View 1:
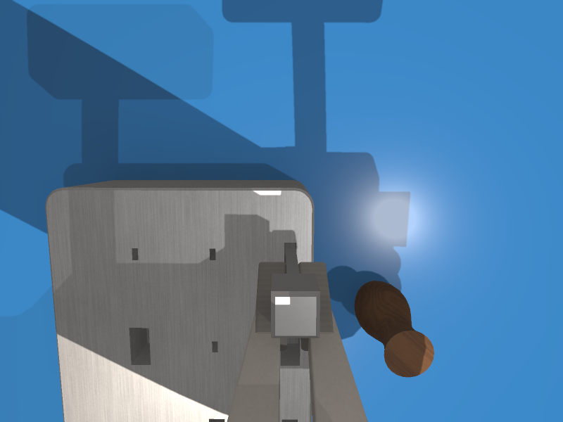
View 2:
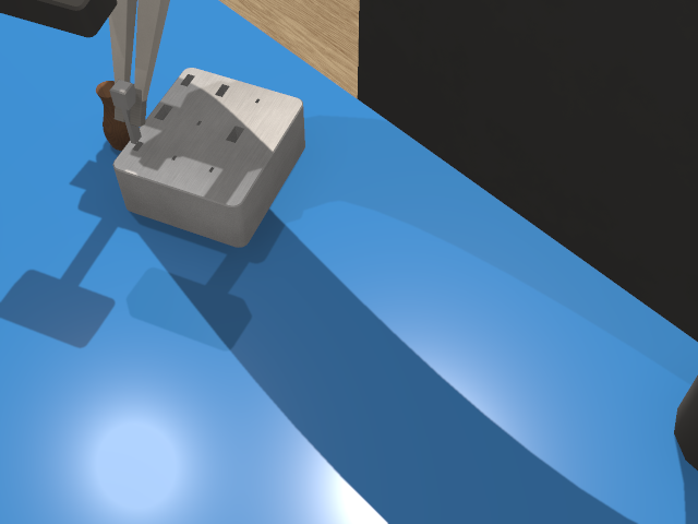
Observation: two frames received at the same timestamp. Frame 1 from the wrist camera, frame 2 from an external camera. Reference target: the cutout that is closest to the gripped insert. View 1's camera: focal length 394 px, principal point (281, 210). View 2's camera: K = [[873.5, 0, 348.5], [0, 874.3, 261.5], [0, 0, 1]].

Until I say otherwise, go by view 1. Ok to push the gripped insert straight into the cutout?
Yes. It's lined up and straight, so push it straight in.
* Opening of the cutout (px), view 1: (290, 254)
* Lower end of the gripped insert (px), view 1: (290, 259)
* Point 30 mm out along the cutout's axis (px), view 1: (291, 279)
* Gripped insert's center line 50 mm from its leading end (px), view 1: (295, 314)
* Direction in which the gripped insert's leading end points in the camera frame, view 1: [0.00, -0.14, 0.99]
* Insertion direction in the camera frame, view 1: [0.01, -0.14, 0.99]
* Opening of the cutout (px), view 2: (137, 146)
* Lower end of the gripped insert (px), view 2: (136, 139)
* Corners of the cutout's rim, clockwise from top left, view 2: (138, 141), (143, 142), (137, 151), (131, 149)
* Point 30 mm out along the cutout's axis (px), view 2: (129, 116)
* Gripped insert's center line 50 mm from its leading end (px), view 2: (121, 87)
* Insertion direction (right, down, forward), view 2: [-0.01, 0.59, 0.81]
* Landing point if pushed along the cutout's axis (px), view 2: (138, 146)
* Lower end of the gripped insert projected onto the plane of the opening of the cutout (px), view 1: (290, 255)
